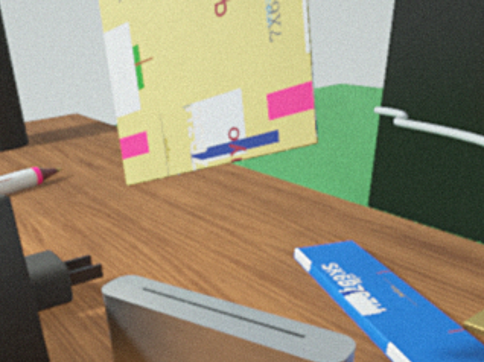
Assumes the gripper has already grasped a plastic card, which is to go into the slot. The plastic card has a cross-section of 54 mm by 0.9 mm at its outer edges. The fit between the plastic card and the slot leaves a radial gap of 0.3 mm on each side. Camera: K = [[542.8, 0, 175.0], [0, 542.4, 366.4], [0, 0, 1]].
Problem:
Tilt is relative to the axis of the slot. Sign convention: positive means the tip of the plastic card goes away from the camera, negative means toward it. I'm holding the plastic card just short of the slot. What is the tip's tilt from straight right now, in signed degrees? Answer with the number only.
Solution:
-20
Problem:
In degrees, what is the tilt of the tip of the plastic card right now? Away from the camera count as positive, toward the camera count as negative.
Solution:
-20°
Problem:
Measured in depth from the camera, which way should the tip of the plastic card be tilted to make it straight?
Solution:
Away from the camera
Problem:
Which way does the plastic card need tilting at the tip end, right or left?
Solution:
Left
